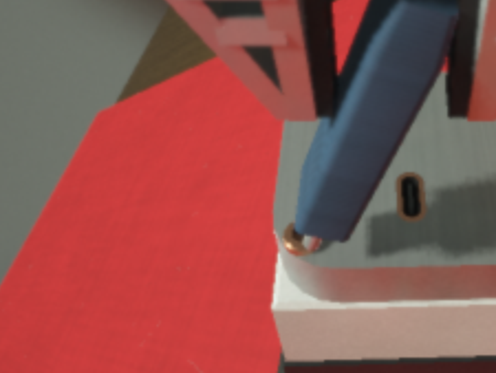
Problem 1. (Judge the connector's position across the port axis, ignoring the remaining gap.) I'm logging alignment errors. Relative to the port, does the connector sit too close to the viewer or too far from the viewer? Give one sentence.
It sits too close to the viewer.

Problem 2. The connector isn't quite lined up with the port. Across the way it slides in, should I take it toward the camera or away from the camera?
away

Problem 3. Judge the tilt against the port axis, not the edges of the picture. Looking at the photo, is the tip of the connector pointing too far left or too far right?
It's pointing too far left.

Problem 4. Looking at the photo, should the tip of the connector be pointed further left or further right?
It should be pointed further right.

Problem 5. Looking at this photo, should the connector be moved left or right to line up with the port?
It should be moved right.

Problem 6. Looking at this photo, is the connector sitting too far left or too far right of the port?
It's sitting too far left.
